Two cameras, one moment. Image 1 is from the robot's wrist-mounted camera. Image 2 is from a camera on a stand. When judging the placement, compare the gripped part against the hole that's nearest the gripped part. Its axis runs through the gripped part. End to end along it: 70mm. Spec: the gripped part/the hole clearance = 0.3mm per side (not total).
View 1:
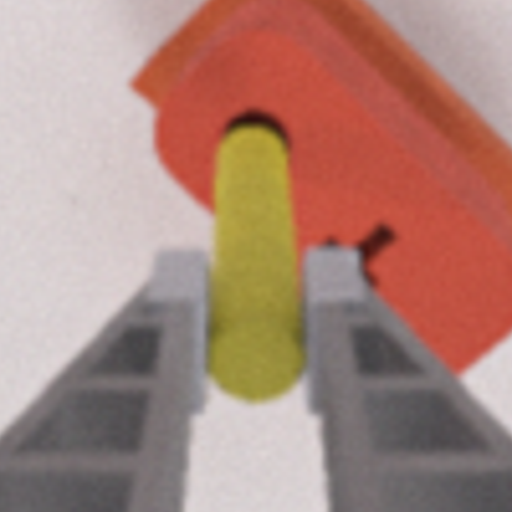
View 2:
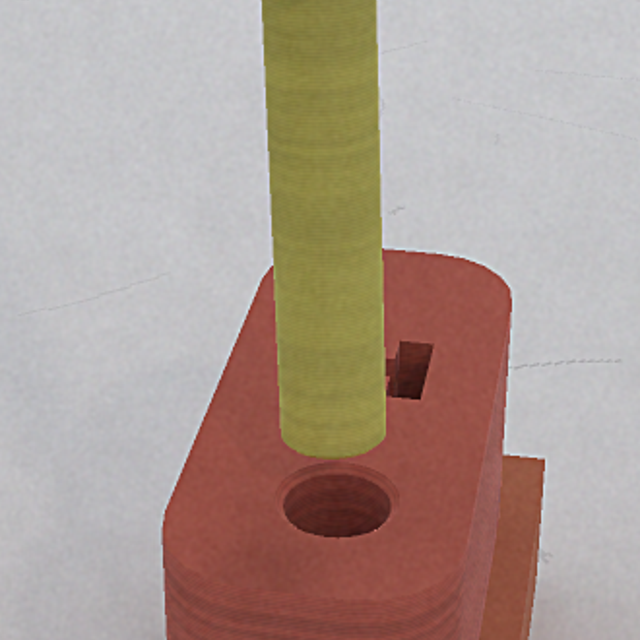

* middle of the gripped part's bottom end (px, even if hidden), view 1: (251, 158)
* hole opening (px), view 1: (254, 145)
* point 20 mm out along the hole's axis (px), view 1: (241, 181)
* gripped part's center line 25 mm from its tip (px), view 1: (253, 214)
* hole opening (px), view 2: (337, 498)
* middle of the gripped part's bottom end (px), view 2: (333, 436)
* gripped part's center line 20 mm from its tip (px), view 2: (328, 274)
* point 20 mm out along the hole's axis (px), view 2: (339, 351)
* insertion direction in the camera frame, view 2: [0.00, 0.88, 0.48]
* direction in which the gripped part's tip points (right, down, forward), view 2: [0.03, 0.93, 0.37]
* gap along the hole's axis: 8.5 mm
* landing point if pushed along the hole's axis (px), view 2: (333, 497)
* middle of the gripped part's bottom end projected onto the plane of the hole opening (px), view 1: (256, 143)

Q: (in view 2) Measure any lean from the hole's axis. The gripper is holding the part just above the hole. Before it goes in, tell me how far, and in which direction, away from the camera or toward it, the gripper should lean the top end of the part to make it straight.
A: 7 degrees, toward the camera

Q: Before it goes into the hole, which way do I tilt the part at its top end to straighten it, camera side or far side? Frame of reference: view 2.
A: Camera side
